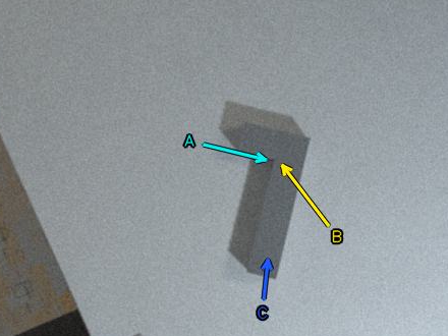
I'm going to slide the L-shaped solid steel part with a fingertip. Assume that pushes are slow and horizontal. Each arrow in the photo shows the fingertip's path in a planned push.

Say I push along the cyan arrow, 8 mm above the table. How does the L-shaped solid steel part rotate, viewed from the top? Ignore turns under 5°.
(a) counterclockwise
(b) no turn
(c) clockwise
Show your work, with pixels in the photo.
The push goes from (204, 144) to (265, 159).
In the photo, it goes mostly right.
The center of mass is at (274, 191).
The push's line passes above the center of mass.
Pushing right, above the center of mass, turns it clockwise.
Answer: c
